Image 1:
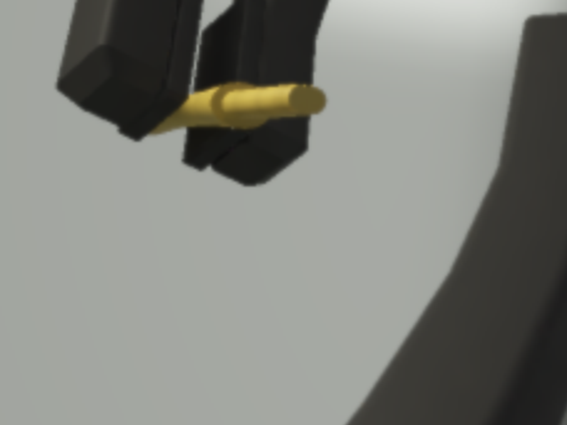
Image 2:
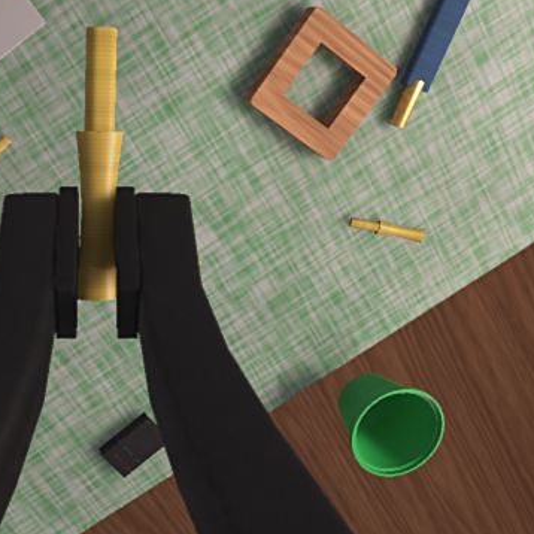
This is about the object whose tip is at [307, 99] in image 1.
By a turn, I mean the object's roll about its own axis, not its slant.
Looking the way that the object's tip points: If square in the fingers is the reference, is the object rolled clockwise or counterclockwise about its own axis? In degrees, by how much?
18° clockwise

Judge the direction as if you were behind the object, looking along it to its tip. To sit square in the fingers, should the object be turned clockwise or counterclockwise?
Counterclockwise

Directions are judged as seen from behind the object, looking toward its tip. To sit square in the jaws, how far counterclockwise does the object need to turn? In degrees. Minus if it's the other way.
18
